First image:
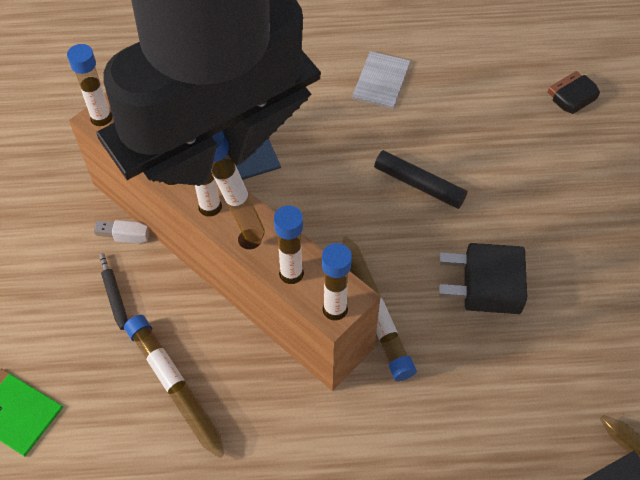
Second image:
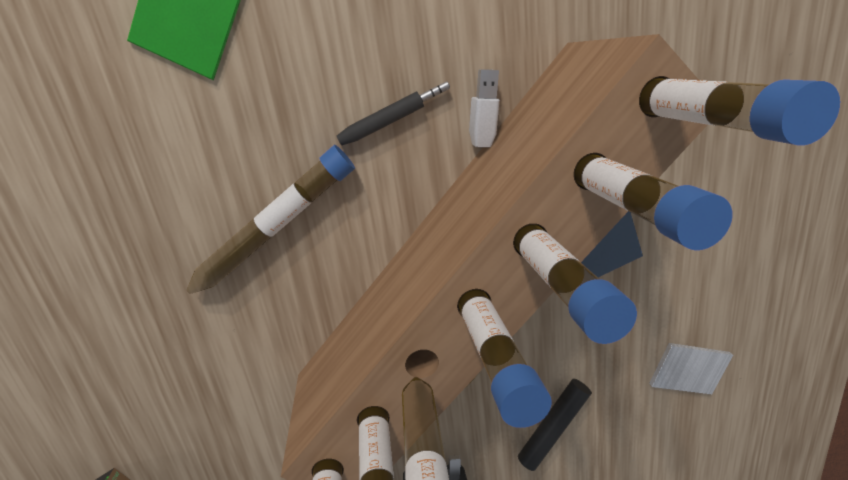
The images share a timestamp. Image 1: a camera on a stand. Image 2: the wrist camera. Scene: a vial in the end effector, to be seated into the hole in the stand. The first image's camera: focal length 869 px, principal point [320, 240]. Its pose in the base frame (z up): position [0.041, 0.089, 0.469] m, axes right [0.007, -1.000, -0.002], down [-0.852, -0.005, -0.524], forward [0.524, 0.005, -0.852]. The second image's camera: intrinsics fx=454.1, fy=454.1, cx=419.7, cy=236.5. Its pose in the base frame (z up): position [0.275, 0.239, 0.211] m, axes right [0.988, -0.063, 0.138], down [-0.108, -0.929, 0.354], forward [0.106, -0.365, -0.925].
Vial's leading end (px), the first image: [258, 241]
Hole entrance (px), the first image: [249, 239]
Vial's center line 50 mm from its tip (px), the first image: [235, 194]
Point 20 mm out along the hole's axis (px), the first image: [247, 219]
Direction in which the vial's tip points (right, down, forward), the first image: [0.16, 0.47, 0.87]
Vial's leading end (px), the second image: [415, 380]
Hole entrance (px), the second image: [422, 363]
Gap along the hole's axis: 2.7 mm
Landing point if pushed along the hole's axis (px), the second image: [415, 375]
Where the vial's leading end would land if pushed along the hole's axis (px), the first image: [258, 244]
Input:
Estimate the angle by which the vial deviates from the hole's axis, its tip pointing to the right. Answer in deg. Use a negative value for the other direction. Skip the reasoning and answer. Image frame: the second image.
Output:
2
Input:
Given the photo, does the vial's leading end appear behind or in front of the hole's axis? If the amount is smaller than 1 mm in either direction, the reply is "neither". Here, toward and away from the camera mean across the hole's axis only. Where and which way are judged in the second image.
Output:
Behind
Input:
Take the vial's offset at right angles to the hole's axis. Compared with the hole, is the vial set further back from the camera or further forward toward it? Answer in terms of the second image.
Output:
Further back
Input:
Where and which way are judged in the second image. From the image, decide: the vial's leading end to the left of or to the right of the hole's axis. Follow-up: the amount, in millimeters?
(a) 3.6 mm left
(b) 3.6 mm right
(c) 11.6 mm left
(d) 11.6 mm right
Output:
a
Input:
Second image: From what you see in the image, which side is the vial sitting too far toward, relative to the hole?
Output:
The left
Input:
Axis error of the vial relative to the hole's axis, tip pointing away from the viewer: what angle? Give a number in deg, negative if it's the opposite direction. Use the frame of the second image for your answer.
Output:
10
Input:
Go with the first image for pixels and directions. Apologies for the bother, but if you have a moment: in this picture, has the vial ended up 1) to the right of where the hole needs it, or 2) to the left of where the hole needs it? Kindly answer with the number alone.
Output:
1
